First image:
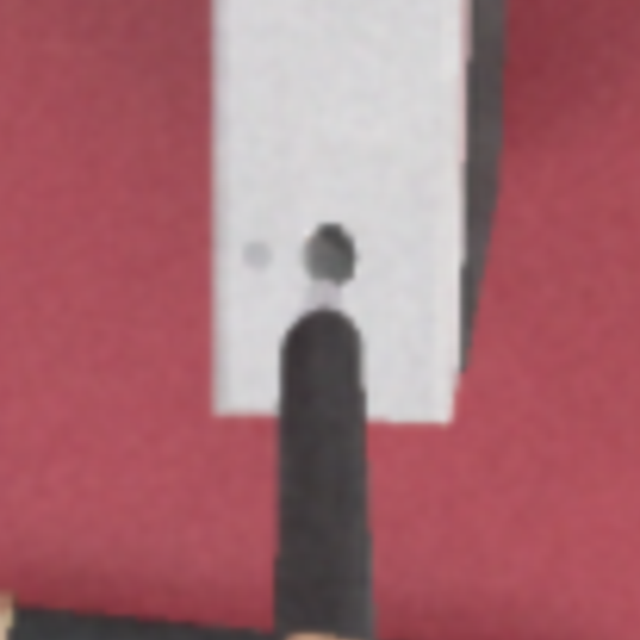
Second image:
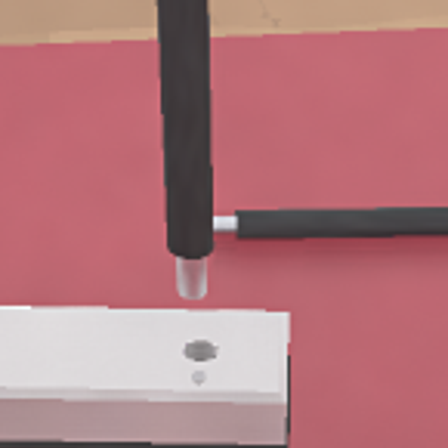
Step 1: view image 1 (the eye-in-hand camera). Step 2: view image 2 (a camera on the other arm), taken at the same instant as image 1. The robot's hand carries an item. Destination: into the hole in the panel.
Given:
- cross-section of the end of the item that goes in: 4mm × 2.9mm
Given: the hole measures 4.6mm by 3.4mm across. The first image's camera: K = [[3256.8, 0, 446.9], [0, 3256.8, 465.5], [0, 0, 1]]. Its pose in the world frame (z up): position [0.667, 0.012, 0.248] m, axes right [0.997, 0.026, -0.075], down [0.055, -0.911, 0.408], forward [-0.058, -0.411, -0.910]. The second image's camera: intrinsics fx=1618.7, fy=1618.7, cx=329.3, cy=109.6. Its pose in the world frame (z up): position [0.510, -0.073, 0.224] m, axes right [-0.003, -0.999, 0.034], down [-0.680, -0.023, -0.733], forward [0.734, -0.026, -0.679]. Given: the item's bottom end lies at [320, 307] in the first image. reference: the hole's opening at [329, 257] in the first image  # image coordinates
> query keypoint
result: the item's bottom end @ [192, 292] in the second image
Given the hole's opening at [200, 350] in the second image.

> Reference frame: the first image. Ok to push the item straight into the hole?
No. Tilt the item's tail end 6° to the left and 2° away from the viewer, pivoting on its tip. Twist it 13° anticlockwise, as seen from its tail end. Shift the item 1 mm away from the viewer. Then guide it straight in.
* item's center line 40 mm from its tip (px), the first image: [323, 594]
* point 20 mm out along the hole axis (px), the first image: [293, 376]
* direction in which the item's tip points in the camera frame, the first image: [-0.04, -0.41, 0.91]
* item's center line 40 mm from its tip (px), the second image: [183, 36]
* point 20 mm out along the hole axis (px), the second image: [197, 249]
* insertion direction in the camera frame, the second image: [-0.03, 0.73, 0.68]
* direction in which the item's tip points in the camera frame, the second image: [-0.03, 0.81, 0.59]
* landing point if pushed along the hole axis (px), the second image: [193, 346]
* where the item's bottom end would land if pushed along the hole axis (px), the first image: [339, 244]
